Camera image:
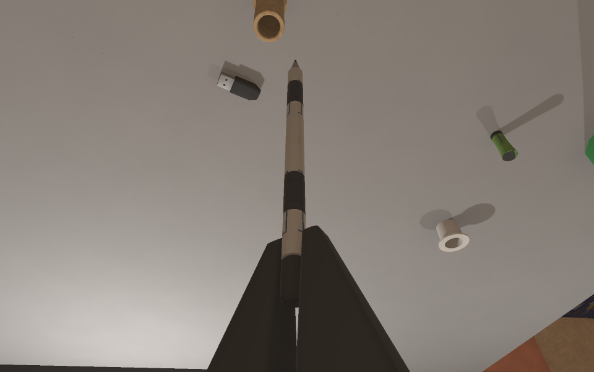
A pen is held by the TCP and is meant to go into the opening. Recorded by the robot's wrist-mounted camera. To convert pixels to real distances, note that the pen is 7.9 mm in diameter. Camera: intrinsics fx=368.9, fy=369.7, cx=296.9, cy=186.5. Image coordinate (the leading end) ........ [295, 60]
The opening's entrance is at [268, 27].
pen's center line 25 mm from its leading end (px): [295, 83]
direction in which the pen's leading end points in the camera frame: [0.00, -0.72, 0.70]
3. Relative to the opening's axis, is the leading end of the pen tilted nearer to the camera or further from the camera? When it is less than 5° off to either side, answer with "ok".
ok
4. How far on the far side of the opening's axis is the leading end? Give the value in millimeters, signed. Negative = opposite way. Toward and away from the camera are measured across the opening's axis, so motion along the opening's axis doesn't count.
+5
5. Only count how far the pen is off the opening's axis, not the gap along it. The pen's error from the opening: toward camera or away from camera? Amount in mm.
Away from camera, 5 mm.
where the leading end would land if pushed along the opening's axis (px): [293, 35]
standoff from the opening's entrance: 34 mm
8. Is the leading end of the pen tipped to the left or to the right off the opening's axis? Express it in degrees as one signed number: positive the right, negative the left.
+2
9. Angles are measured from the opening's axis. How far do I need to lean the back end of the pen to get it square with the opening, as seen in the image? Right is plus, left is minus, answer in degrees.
2°
